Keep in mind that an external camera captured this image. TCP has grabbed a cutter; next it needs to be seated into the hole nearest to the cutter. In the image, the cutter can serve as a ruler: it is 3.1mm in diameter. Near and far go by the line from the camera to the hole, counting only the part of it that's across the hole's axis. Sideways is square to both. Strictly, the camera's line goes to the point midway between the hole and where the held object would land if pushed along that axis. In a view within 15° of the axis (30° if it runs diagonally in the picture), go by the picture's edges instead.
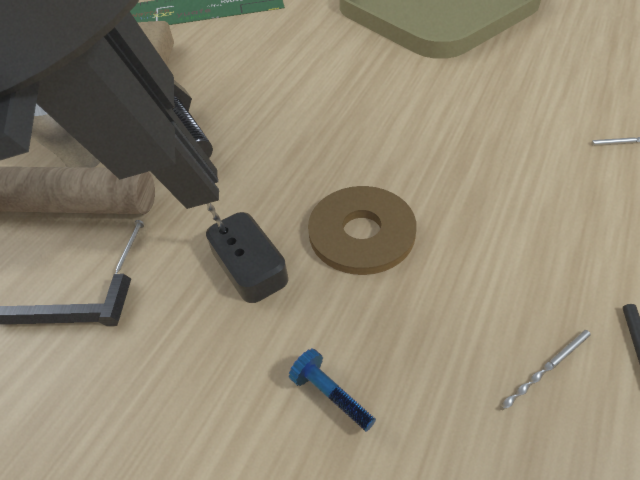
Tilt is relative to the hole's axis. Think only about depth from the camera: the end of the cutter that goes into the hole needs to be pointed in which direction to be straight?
Toward the camera
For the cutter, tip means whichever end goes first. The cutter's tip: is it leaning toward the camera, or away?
away
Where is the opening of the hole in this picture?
(223, 230)
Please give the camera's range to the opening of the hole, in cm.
22.9 cm
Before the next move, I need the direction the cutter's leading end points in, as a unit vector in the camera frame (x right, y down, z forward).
[0.10, 0.45, 0.89]
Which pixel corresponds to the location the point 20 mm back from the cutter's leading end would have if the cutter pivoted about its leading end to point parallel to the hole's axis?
(212, 198)
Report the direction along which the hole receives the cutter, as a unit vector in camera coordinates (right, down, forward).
[0.06, 0.63, 0.77]
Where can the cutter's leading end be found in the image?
(222, 229)
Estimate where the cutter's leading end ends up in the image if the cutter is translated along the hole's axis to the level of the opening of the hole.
(223, 232)
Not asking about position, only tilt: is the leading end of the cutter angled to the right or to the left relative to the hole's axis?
right
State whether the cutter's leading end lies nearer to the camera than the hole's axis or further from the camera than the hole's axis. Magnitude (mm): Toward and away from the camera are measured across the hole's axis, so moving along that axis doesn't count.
nearer, 1.0 mm
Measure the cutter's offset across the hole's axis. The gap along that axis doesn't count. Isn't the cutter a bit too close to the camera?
Yes
